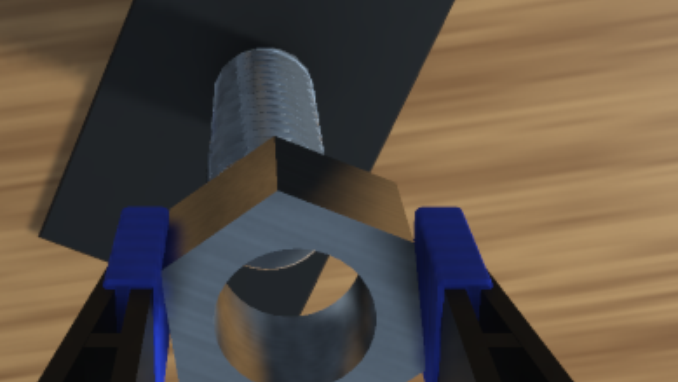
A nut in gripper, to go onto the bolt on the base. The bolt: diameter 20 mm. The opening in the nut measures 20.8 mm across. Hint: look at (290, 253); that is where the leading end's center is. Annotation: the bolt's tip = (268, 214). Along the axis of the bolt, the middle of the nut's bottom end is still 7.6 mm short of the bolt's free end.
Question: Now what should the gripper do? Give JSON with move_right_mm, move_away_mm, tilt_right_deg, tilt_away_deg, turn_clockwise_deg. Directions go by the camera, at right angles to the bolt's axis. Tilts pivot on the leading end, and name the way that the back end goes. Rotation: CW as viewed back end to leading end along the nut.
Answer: {"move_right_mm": -2.9, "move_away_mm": -2.2, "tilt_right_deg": 0, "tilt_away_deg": 0, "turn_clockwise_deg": 0}

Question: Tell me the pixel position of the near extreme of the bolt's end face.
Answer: (265, 159)

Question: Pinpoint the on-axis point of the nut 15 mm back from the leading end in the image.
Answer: (294, 312)

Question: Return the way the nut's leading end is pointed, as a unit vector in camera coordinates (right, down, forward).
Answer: [0.00, -0.28, 0.96]

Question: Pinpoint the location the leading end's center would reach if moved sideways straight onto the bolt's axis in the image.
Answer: (268, 240)

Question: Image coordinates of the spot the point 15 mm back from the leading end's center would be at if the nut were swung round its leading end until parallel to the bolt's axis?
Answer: (294, 312)

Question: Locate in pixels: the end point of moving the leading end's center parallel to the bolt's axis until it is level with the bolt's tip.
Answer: (288, 227)
